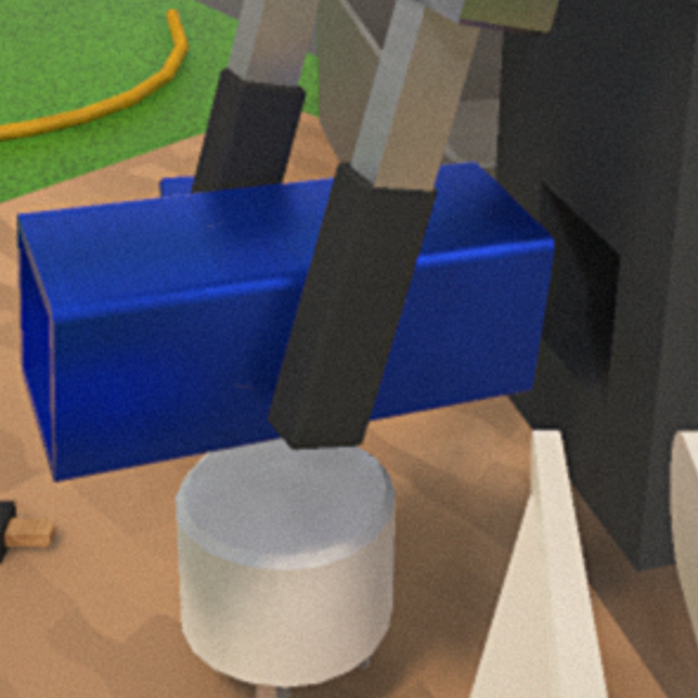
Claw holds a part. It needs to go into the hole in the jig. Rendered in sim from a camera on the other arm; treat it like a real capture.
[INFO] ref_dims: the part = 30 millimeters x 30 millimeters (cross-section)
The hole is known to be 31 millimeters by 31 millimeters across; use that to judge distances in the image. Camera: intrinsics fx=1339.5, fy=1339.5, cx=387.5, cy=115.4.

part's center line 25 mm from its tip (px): [365, 294]
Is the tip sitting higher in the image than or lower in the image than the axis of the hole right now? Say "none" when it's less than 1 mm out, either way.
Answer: higher
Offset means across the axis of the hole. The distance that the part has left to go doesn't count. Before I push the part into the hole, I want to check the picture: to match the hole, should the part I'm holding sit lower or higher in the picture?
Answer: lower
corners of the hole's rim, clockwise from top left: [541, 180], [620, 255], [605, 413], [532, 325]
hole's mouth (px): [572, 293]
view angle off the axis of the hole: 66°
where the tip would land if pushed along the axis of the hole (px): [588, 260]
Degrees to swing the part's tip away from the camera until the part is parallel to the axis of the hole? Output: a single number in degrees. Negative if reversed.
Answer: -5
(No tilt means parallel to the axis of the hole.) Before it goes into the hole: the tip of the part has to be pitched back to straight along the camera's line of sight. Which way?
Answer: Toward the lens
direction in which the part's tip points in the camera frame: [0.92, -0.09, 0.39]
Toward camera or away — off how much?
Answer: 8.7 mm toward the camera.
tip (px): [500, 273]
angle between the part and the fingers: 103°
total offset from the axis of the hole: 10.2 mm
